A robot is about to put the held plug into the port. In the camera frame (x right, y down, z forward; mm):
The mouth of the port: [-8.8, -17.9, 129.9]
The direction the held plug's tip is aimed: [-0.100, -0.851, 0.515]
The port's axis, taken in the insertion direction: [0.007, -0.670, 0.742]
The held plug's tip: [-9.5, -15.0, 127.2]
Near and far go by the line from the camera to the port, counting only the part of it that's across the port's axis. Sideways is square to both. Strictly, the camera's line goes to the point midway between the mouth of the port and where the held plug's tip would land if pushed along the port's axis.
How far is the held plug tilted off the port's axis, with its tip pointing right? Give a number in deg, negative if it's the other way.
-8
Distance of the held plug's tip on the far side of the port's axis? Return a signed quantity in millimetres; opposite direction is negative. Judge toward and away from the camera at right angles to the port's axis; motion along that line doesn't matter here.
0.5
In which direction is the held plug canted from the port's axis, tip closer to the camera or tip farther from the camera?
Closer
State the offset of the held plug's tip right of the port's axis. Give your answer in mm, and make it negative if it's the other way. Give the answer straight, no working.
-0.6
